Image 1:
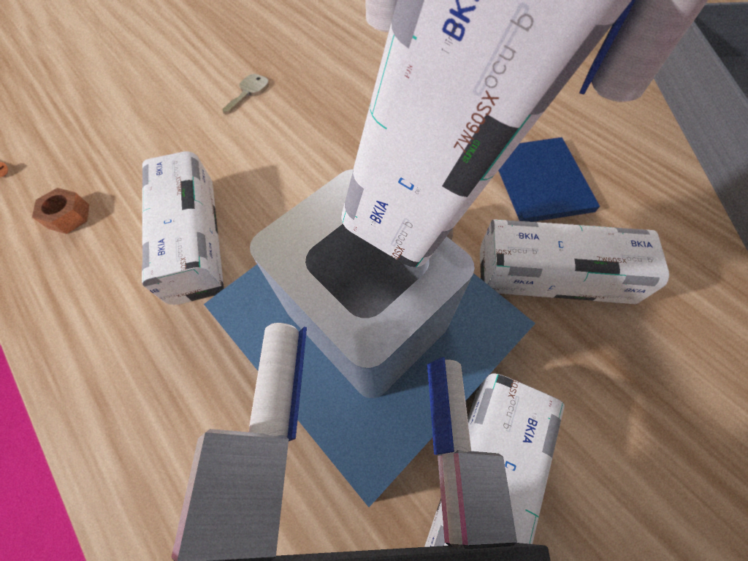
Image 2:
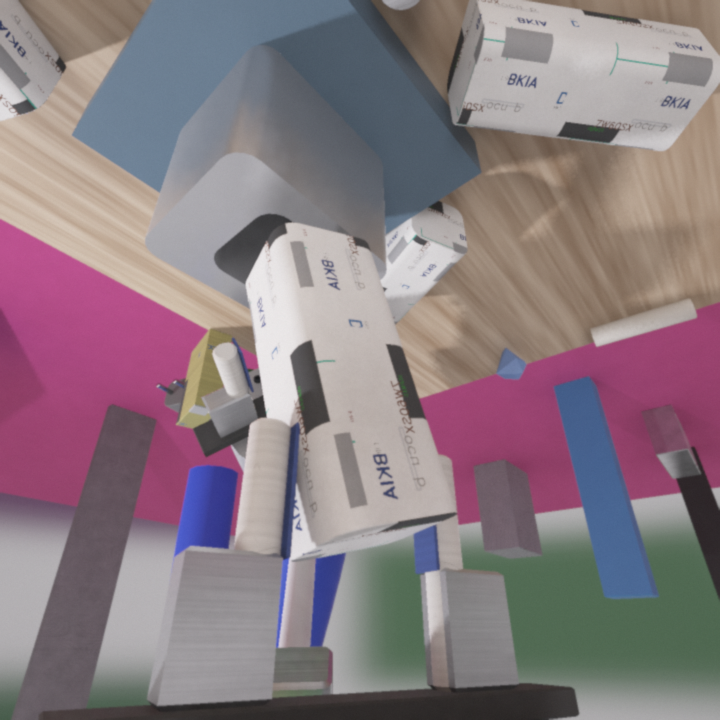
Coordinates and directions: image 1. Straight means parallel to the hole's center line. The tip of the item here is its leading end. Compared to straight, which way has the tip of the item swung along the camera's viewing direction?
Away from the camera

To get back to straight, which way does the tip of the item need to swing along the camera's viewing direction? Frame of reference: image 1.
Toward the camera

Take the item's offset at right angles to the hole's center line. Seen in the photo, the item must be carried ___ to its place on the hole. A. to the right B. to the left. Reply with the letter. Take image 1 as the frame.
B

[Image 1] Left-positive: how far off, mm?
-11.9 mm

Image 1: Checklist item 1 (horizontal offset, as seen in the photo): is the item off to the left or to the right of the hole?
Right

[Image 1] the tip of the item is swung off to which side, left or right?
left

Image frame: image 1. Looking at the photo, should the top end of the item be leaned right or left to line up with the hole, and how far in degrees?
Left, 14°

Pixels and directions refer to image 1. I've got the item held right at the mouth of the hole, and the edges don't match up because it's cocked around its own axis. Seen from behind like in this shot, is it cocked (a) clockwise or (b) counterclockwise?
b

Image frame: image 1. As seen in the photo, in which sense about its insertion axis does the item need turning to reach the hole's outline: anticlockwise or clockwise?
clockwise

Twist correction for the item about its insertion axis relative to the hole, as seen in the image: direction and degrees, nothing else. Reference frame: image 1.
clockwise 18°

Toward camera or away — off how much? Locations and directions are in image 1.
12.3 mm away from the camera.
